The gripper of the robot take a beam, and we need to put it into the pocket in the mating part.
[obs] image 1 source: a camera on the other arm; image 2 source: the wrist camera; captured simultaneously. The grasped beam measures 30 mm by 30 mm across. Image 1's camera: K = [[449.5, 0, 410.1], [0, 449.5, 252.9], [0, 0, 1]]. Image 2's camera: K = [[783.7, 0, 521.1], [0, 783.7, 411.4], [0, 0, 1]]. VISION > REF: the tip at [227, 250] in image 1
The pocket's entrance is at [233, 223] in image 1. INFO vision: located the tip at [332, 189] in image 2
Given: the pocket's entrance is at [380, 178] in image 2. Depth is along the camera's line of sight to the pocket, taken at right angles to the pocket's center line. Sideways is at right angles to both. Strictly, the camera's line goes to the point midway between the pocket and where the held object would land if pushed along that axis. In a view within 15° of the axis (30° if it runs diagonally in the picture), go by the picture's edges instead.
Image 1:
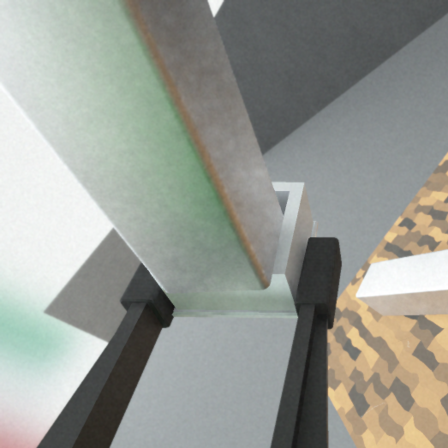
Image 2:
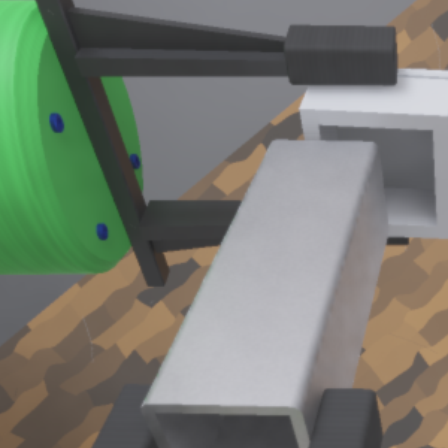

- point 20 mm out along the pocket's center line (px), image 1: [214, 177]
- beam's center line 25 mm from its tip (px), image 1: [195, 189]
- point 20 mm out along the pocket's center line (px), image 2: [371, 218]
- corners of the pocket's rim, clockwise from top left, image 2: [318, 124], [433, 130], [436, 226], [333, 221]
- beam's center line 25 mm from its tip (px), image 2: [315, 239]
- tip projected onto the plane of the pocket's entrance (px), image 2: [334, 183]
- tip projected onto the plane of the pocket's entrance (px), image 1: [230, 256]
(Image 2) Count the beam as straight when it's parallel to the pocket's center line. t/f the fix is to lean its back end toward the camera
false
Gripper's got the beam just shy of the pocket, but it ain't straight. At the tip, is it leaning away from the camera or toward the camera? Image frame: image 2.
Away
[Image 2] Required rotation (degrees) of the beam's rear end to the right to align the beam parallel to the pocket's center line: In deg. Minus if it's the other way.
1
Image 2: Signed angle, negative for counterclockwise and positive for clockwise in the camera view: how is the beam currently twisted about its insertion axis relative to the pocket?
-2°
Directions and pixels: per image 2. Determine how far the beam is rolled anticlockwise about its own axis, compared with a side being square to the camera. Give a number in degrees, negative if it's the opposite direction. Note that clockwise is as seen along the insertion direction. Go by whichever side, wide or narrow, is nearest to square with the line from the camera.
25
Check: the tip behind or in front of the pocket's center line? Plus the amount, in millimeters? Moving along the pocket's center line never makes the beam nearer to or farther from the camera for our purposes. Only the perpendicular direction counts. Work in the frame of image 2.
7 mm behind
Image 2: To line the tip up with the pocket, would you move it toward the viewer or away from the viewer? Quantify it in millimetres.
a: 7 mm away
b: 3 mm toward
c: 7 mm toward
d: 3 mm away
c
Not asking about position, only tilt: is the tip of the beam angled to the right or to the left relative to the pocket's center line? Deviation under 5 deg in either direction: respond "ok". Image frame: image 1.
ok
